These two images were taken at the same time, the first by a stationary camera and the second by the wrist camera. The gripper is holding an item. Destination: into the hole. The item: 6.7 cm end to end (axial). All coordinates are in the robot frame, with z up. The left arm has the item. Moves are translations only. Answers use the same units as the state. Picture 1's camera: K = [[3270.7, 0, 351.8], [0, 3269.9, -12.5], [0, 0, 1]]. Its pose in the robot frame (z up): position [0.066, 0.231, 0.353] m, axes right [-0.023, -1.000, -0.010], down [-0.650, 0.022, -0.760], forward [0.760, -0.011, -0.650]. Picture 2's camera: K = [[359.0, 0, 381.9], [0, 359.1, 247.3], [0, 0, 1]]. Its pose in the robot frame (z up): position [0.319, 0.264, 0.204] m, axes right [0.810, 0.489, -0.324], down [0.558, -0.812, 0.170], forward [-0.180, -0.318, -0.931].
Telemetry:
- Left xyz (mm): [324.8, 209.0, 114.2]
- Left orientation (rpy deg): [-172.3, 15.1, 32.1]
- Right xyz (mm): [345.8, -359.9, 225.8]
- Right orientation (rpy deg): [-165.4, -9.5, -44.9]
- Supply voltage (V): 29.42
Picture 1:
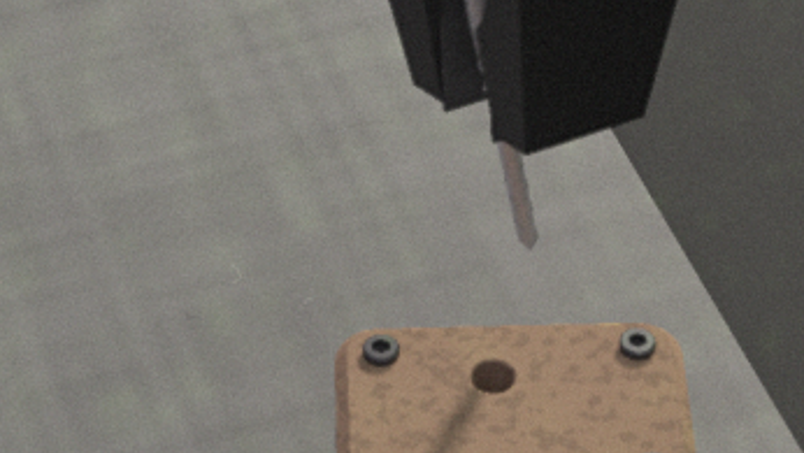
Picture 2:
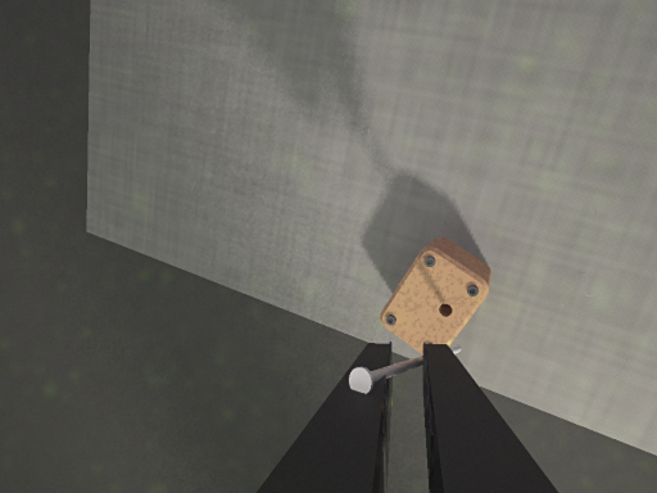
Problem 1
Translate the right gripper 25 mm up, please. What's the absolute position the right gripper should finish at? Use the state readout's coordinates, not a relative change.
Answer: [345.8, -359.9, 250.8]
